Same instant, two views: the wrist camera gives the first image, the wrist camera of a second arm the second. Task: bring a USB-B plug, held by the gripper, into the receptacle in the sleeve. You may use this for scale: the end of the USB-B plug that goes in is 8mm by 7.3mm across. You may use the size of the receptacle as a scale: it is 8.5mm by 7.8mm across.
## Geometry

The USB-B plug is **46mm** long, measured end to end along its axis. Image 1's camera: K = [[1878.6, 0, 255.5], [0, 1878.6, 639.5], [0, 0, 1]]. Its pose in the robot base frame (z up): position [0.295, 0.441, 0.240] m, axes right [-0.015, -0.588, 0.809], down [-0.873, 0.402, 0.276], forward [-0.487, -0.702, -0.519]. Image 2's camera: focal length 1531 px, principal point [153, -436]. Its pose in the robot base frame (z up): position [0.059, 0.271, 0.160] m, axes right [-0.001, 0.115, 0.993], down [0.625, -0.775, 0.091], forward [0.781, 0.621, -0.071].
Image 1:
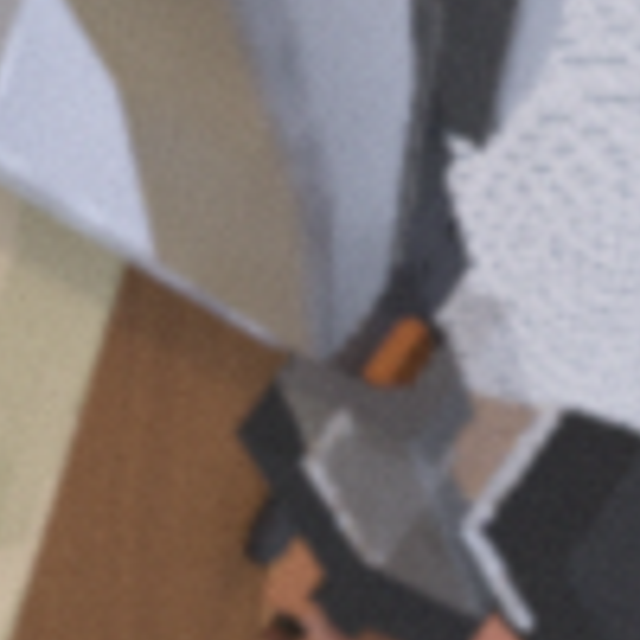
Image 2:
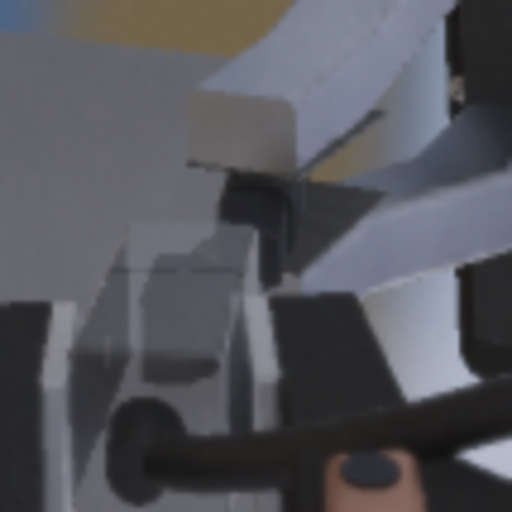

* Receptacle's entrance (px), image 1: [392, 344]
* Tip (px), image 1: [415, 280]
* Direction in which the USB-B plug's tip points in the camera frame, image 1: [0.28, 0.45, 0.85]
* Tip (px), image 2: [248, 260]
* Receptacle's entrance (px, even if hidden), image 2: [193, 294]
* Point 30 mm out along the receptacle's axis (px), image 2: [224, 198]
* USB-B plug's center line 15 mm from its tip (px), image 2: [259, 214]
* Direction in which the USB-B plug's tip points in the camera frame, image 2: [-0.16, -0.06, -0.99]
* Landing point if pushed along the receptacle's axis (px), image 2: [238, 299]
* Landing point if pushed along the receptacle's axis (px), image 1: [443, 360]
